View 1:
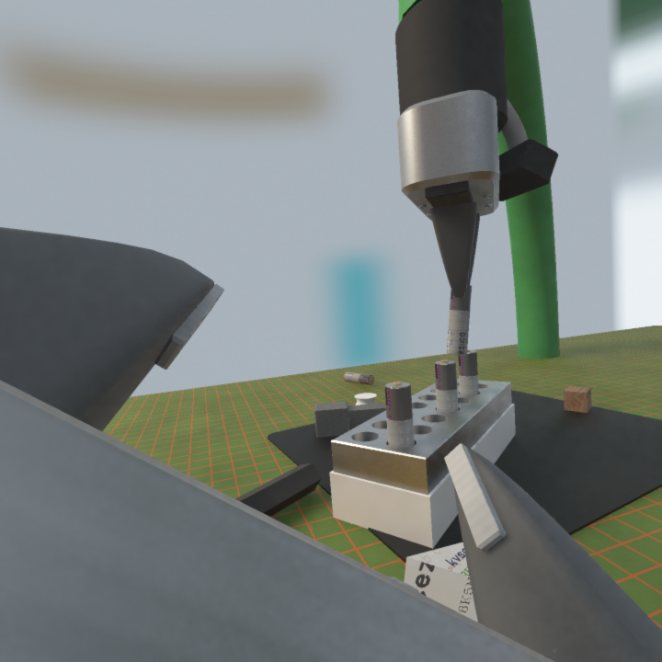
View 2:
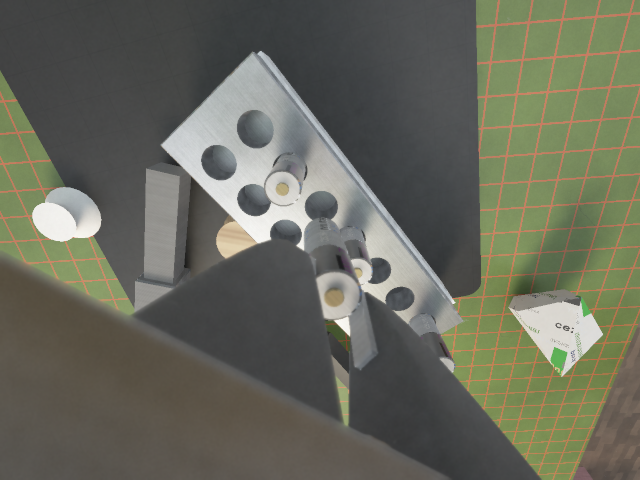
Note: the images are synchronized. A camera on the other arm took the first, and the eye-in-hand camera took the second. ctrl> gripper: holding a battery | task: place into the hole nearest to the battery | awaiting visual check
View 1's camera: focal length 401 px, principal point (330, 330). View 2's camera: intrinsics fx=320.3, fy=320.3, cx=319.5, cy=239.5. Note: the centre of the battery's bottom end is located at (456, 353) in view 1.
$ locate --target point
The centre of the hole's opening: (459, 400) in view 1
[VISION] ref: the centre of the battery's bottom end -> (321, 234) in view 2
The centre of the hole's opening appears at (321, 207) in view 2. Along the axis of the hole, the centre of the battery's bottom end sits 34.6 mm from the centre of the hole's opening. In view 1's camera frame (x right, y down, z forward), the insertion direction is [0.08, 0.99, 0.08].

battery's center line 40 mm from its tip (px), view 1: (460, 298)
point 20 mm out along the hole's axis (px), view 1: (457, 373)
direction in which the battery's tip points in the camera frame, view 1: [-0.03, 0.99, 0.11]
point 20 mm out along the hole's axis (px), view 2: (321, 221)
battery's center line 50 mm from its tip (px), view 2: (333, 296)
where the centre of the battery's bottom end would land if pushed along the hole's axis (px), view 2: (321, 206)
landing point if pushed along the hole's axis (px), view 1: (459, 400)
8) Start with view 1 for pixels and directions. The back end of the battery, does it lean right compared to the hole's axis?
yes
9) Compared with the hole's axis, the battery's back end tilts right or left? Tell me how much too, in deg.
right, 7°
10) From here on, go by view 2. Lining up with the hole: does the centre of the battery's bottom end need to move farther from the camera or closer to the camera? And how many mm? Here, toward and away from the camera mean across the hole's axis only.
0.0 mm
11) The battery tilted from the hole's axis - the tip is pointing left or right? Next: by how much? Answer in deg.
left, 3°
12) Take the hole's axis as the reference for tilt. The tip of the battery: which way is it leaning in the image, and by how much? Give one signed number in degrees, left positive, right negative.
3°
